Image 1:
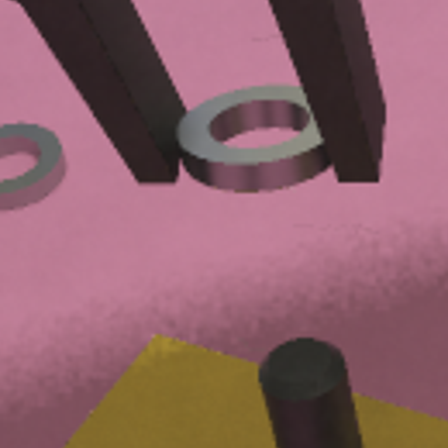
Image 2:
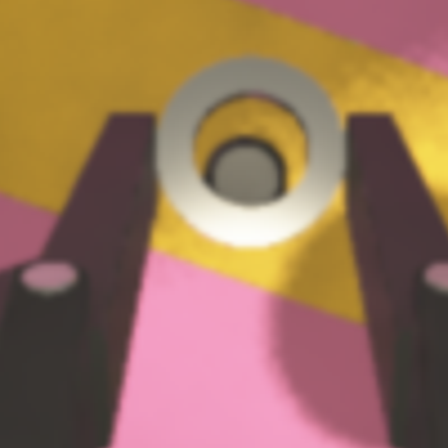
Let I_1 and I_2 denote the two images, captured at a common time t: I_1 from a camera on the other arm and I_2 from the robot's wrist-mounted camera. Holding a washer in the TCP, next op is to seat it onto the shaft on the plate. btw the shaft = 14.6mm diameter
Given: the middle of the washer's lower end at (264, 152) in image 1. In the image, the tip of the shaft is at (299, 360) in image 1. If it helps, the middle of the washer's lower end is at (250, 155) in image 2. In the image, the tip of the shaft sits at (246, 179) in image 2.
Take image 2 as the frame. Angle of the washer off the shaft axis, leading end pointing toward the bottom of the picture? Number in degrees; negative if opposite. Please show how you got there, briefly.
Leading end at (250, 155)
10 mm back along its center line: (251, 142)
If it were straight, that would be at (251, 156)
The difference has a component of 14.1 px toward the top of the picture
At about 8.14 px/mm, that's 14.1 / 8.14 = 1.7 mm
Its back end leans asin(1.7 / 10) = 10° that way, so its leading end points toward the bottom of the picture
Final answer: +10

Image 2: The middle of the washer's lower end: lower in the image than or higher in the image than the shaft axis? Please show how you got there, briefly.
Leading end at (250, 155), shaft at (246, 179)
Gap along the axis ≈ 38.0 mm
Pushed straight on, it lands at (249, 152)
Its miss has a component of 26.7 px toward the top of the picture
Scale that way ≈ 6.08 px/mm
Offset = 26.7 / 6.08 = 4.4 mm
Final answer: higher

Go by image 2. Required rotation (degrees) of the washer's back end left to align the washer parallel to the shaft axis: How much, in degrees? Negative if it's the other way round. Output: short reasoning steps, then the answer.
Leading end at (250, 155)
10 mm back along its center line: (251, 142)
If it were straight, that would be at (251, 156)
The difference has a component of 0.1 px right
At about 8.14 px/mm, that's 0.1 / 8.14 = 0.0 mm
Its back end leans asin(0.0 / 10) = 0° that way
Final answer: 0

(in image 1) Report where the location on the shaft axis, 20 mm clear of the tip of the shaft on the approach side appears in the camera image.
(277, 265)

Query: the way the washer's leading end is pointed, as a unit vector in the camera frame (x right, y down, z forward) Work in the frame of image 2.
[-0.01, 0.14, 0.99]

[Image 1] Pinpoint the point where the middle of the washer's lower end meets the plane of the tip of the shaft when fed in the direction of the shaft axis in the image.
(307, 341)

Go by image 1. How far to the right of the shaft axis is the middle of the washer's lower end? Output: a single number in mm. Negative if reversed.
+2.0

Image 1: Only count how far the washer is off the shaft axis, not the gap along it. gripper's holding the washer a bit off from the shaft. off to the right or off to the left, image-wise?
to the right

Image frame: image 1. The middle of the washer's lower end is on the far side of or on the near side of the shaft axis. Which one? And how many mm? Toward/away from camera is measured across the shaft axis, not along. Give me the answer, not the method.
4.0 mm to the far side

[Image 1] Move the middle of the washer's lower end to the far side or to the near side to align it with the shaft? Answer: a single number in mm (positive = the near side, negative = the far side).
+4.0

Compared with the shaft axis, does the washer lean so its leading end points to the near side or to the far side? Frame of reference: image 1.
near side

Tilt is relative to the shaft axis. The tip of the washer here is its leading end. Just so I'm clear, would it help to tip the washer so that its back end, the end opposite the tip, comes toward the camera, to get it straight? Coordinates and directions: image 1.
Yes
